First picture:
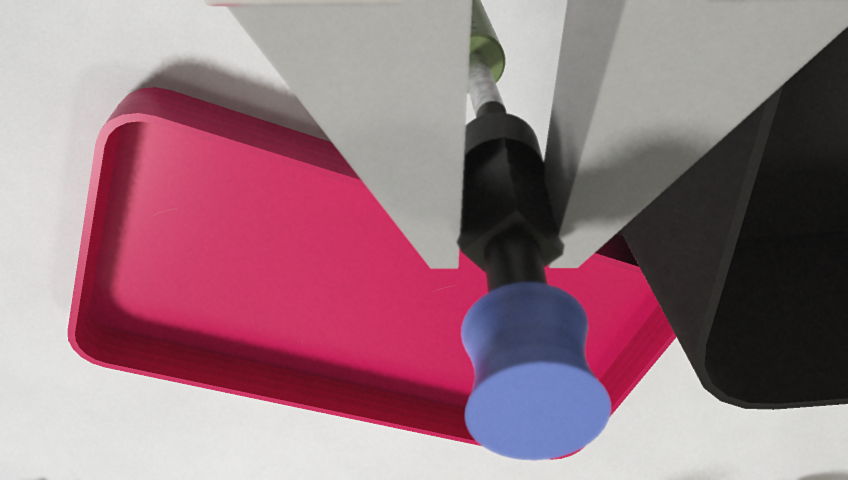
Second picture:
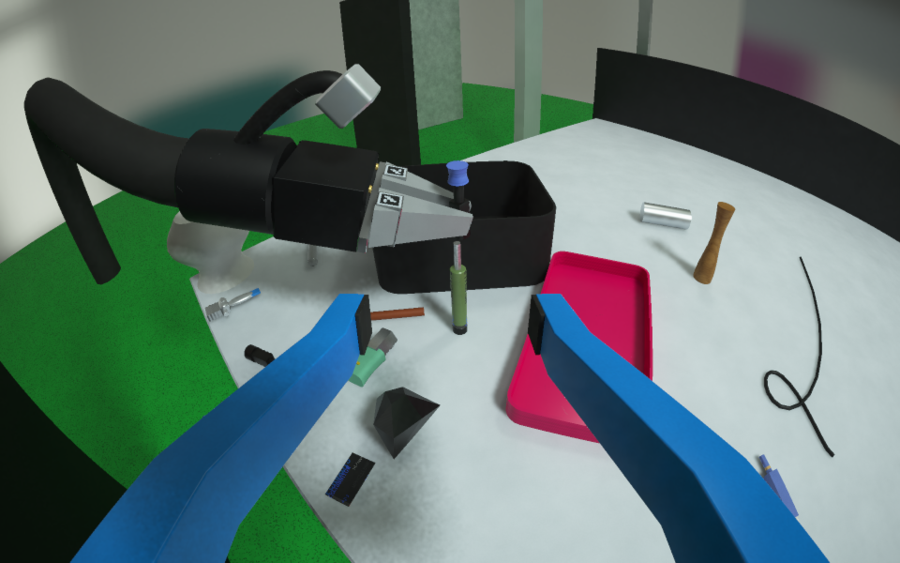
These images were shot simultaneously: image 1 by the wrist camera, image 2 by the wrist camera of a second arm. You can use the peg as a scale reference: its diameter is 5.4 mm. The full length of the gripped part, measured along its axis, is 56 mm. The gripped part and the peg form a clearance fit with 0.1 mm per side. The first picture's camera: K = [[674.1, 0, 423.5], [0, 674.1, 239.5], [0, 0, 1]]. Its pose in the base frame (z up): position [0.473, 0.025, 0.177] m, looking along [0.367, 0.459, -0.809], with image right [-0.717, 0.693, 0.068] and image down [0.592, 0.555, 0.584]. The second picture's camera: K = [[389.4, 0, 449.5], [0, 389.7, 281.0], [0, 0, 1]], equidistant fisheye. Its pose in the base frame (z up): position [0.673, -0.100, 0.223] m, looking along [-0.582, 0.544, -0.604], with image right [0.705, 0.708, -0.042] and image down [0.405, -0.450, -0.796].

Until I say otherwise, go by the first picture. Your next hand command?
Tilt the gripped part's rear end 4° to the right and 2° away from the viewer, pivoting on its leading end. Move the gripped part 1.2 mm to the right and 2.8 mm toward the viewer. Then push it straight on.
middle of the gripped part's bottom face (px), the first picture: (495, 151)
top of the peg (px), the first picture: (491, 115)
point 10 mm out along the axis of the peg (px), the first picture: (500, 141)
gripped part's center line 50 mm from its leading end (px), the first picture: (530, 367)
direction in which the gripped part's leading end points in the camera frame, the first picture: [0.01, -0.57, 0.82]
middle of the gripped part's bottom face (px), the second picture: (460, 234)
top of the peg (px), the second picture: (456, 243)
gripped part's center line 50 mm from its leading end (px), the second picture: (457, 173)
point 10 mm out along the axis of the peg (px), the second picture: (456, 231)
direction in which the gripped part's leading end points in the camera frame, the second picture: [0.06, 0.74, 0.67]
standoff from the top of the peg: 7.4 mm
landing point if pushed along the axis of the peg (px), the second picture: (461, 242)
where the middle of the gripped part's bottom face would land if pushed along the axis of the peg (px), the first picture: (489, 131)
